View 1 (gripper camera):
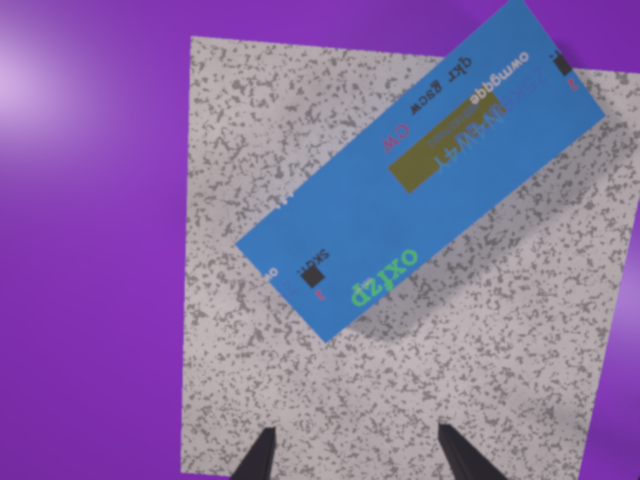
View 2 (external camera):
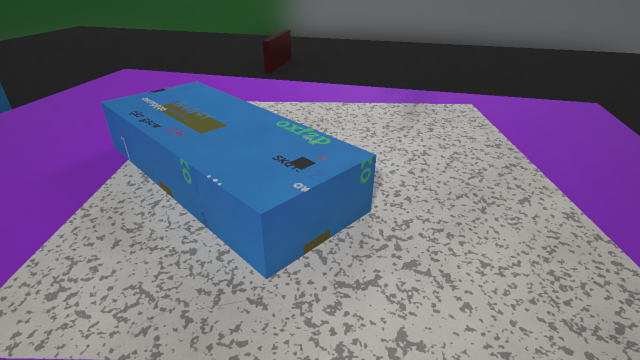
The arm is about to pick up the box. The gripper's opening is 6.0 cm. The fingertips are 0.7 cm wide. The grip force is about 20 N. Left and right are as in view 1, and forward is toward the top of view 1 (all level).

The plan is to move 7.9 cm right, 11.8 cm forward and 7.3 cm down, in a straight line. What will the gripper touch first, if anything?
Nothing
